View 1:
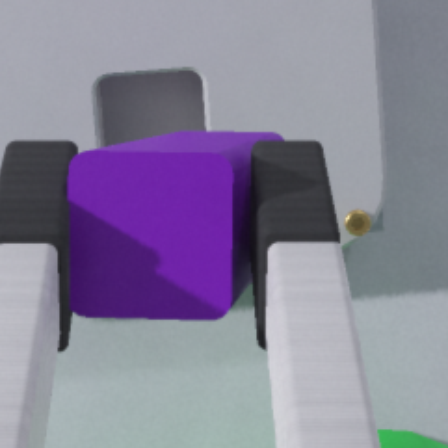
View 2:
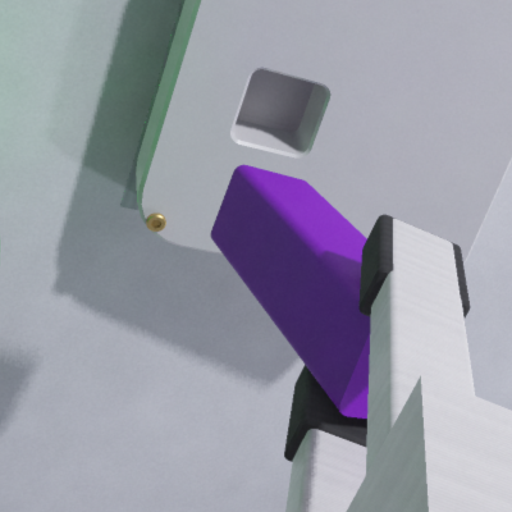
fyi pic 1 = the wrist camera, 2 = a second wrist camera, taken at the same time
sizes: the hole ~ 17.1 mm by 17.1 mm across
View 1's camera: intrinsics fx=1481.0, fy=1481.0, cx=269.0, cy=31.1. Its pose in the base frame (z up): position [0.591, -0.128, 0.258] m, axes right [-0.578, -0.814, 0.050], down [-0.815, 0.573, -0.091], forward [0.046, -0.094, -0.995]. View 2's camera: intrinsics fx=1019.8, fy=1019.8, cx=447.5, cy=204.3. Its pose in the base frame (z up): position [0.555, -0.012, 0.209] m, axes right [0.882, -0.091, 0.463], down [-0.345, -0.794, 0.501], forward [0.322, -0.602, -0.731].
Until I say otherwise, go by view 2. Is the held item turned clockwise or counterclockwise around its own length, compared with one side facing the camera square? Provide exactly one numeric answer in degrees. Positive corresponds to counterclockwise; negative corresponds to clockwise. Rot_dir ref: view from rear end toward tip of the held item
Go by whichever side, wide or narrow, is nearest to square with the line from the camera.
31
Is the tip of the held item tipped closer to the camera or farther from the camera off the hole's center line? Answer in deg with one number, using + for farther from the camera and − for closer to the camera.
2
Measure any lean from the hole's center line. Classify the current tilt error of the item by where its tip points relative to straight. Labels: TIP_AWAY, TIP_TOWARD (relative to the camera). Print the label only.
TIP_AWAY
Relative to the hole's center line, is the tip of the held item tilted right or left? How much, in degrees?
13 deg left
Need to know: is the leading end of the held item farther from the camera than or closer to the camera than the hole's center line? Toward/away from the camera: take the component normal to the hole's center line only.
Farther
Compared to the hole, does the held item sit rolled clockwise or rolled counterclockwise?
Clockwise
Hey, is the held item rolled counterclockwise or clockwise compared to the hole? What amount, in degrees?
5 deg clockwise
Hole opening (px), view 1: (152, 126)
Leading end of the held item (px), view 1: (227, 189)
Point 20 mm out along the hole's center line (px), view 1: (151, 152)
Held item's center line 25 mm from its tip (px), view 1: (203, 204)
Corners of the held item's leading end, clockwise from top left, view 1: (170, 130), (286, 132), (284, 249), (168, 247)
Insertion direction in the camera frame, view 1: [-0.07, -0.13, 0.99]
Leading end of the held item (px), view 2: (260, 211)
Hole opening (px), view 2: (280, 114)
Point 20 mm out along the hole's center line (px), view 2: (294, 153)
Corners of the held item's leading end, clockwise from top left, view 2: (236, 162), (312, 182), (283, 256), (207, 240)
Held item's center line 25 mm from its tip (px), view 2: (307, 263)
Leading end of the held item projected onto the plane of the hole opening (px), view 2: (245, 151)
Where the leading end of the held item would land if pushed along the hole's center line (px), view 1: (220, 149)
